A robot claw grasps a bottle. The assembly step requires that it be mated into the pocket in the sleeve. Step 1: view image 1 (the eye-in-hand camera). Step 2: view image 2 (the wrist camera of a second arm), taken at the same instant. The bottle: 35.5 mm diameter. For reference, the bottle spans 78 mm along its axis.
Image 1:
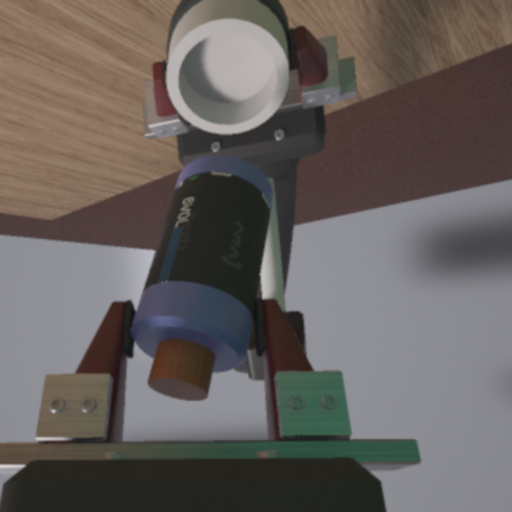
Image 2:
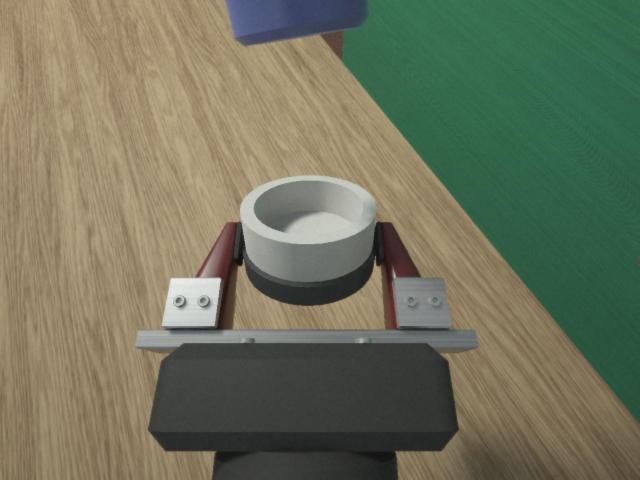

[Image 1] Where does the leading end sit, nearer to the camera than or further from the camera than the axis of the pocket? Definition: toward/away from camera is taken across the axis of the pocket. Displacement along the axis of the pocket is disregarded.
Further

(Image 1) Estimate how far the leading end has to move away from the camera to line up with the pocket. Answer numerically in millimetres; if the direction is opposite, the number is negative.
-4.7

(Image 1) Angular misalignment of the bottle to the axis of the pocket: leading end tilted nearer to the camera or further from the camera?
Further

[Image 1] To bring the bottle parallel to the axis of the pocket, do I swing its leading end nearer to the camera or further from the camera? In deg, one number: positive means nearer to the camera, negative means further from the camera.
2

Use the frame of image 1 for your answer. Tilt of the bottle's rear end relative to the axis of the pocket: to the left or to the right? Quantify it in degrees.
9° left

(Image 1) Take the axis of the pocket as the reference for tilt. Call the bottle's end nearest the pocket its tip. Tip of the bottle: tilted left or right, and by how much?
Right by 9°
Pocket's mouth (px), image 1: x=227, y=83
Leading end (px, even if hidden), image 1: x=225, y=190
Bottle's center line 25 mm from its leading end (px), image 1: x=212, y=243
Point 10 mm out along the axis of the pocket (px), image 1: x=226, y=99
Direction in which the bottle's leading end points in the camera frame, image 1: [0.20, -0.86, 0.47]
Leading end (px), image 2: x=302, y=36
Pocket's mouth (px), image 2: x=308, y=204
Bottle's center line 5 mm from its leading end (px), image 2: x=299, y=14
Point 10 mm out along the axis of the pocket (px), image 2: x=308, y=179
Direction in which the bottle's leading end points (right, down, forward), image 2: [0.14, 0.84, 0.52]
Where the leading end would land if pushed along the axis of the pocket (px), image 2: x=307, y=210
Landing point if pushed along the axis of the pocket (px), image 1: x=228, y=94
